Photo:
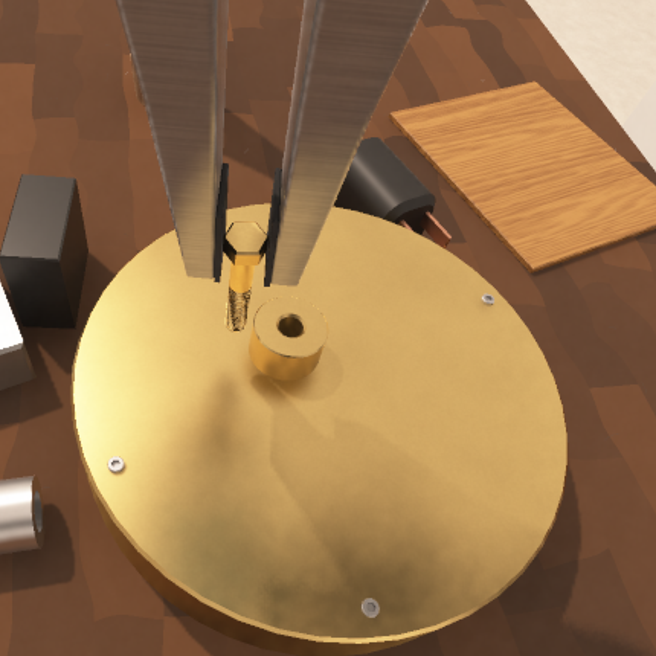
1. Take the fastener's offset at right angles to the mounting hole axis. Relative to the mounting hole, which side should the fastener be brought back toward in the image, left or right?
Right

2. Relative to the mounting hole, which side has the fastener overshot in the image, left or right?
Left

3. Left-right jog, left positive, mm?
-15.8 mm

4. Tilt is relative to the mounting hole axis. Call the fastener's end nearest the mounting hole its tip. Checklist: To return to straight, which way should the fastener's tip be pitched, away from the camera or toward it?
The tip should be pitched 6.3° toward the camera.

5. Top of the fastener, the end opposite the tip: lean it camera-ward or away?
Away

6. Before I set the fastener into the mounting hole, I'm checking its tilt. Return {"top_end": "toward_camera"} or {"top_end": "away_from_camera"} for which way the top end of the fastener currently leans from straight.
{"top_end": "toward_camera"}

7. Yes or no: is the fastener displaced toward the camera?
Yes
